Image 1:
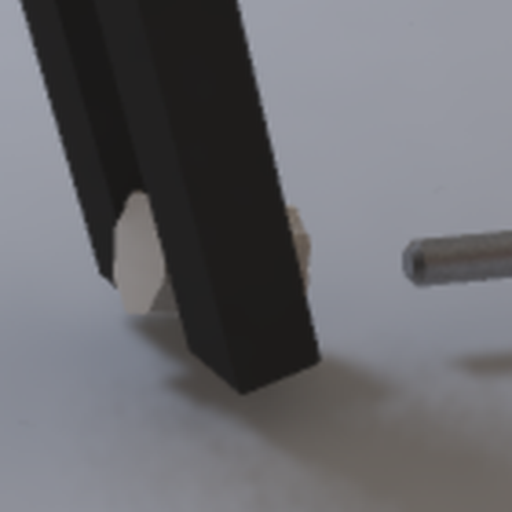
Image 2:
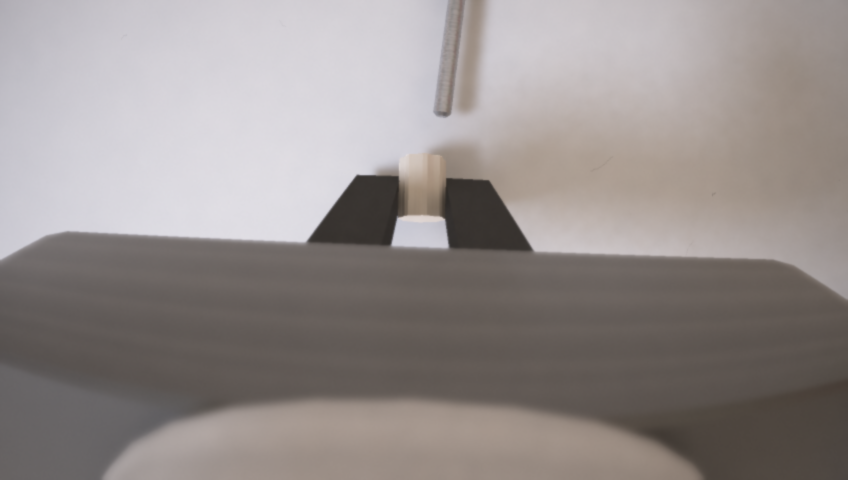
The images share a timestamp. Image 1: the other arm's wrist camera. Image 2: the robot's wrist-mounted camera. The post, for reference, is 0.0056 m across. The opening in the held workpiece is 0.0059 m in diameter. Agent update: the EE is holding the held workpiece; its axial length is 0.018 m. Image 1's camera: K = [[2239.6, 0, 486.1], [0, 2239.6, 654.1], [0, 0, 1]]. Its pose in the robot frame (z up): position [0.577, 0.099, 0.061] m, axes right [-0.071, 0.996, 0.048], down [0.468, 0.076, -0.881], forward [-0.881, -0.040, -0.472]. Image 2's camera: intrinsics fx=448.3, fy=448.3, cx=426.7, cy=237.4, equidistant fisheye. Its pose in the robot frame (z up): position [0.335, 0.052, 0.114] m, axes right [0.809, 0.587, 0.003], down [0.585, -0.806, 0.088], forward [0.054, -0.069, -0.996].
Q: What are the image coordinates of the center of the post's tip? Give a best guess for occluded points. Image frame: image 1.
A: x=407, y=264

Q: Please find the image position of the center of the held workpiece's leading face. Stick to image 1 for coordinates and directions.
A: x=283, y=264

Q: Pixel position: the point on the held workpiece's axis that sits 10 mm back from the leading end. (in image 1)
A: x=206, y=258

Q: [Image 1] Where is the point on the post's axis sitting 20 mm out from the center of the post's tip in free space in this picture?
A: x=246, y=280

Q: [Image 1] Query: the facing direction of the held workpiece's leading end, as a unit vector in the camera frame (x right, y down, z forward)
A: [0.83, -0.03, 0.56]

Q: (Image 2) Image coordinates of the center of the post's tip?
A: x=441, y=116

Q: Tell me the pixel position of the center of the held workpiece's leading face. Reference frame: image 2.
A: x=422, y=159

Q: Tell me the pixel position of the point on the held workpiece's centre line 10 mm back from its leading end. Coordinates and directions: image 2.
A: x=422, y=191

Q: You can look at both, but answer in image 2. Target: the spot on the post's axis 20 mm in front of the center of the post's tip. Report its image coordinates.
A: x=433, y=180

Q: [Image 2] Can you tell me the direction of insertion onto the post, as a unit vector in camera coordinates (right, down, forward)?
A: [0.13, -0.99, -0.09]

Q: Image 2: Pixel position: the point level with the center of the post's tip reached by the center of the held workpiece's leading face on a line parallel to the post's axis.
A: x=428, y=114

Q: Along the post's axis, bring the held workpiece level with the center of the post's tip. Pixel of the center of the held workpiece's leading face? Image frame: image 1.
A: x=394, y=253

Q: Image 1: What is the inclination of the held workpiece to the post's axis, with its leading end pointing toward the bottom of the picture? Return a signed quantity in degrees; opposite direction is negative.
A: +8

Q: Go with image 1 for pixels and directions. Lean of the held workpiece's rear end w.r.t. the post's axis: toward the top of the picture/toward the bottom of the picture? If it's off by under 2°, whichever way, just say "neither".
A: up

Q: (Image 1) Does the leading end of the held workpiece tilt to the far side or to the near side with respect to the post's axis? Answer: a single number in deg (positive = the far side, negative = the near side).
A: +10

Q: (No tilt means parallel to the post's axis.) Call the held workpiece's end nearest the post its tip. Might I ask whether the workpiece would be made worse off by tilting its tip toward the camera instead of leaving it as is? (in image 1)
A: No

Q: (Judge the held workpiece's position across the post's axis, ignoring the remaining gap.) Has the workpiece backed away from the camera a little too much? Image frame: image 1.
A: Yes

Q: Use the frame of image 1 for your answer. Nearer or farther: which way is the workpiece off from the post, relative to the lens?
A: Farther

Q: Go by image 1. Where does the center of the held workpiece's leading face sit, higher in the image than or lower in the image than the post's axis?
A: higher

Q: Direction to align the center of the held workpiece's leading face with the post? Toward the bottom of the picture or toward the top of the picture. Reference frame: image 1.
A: down

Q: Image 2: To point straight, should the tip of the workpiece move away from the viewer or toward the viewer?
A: toward

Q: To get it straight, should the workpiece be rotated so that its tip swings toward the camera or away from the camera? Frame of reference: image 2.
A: Toward the camera
